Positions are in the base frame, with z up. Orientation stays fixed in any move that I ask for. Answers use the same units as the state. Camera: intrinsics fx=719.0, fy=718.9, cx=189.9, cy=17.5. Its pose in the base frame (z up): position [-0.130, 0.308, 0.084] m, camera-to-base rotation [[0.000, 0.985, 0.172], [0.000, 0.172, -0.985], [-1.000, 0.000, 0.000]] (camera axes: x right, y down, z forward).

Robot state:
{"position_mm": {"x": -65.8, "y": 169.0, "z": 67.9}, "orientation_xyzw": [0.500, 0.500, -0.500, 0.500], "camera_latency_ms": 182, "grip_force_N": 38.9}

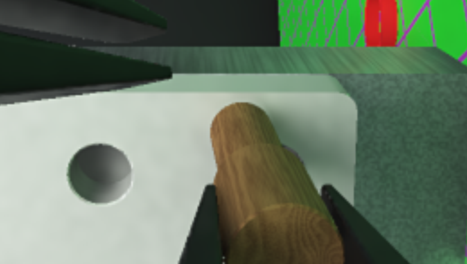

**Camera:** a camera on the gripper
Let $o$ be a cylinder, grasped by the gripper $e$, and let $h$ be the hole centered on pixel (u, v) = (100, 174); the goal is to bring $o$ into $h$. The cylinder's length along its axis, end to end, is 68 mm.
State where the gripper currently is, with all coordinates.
{"x": -65.8, "y": 169.0, "z": 67.9}
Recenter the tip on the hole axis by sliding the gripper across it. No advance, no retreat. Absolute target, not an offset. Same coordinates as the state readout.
{"x": -53.6, "y": 169.0, "z": 105.7}
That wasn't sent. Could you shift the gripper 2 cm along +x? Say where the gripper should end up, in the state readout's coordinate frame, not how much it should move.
{"x": -45.8, "y": 169.0, "z": 67.9}
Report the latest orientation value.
[0.500, 0.500, -0.500, 0.500]
